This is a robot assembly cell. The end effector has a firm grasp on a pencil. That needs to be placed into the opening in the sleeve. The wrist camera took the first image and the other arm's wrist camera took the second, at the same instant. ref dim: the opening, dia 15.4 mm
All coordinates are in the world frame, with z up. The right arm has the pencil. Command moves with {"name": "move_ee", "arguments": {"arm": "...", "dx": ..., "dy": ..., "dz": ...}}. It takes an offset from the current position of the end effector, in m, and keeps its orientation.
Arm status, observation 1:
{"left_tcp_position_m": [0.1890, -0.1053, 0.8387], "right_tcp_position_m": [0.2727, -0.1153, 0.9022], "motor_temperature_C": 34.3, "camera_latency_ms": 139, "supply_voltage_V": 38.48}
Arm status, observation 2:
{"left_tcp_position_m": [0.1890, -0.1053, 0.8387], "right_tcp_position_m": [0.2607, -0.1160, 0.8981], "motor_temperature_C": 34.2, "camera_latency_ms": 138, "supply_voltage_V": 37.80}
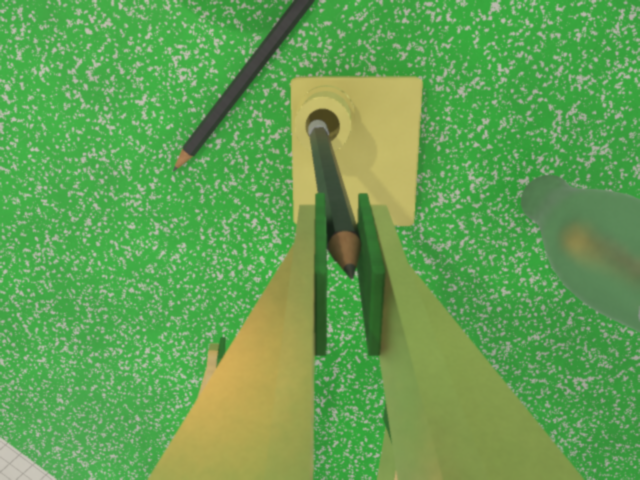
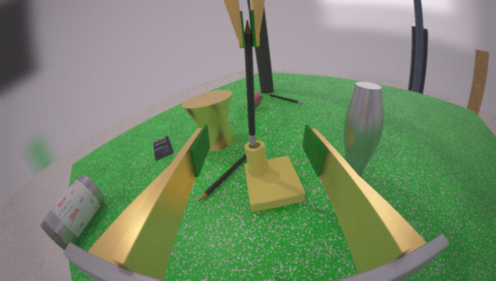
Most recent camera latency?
138 ms
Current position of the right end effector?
[0.2607, -0.1160, 0.8981]
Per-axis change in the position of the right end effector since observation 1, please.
[-0.0120, -0.0007, -0.0041]
